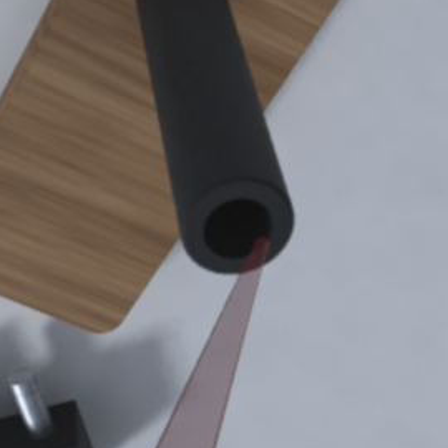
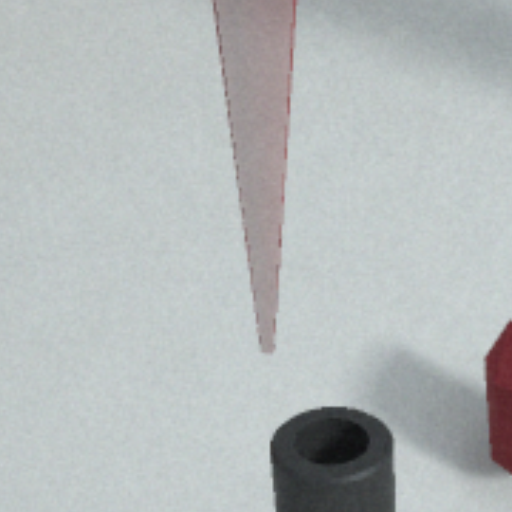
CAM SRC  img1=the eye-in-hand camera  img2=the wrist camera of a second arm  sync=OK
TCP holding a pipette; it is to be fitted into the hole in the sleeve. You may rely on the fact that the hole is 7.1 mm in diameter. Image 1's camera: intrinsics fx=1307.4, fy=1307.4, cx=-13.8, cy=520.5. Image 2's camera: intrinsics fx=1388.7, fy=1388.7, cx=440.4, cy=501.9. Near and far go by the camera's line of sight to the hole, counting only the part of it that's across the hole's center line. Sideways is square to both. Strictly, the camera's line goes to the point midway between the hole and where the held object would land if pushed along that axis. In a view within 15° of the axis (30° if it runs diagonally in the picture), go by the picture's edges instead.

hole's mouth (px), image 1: [237, 229]
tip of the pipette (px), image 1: [262, 242]
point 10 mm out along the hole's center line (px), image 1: [251, 284]
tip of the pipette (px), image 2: [267, 349]
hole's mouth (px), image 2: [331, 441]
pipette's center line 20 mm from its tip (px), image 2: [261, 194]
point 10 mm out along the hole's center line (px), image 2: [326, 353]
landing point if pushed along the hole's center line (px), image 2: [276, 443]
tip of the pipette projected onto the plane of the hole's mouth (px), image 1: [246, 183]

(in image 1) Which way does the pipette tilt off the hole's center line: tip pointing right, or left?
right

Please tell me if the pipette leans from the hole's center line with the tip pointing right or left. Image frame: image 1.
right

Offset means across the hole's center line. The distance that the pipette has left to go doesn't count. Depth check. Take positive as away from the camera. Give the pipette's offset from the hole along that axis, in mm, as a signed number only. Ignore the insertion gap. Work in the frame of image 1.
-4.8

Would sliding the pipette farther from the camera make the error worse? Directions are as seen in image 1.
No

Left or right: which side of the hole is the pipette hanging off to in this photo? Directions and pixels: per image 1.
right

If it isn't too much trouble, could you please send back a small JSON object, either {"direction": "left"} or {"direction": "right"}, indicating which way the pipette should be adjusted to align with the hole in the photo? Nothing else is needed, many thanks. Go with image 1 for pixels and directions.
{"direction": "left"}
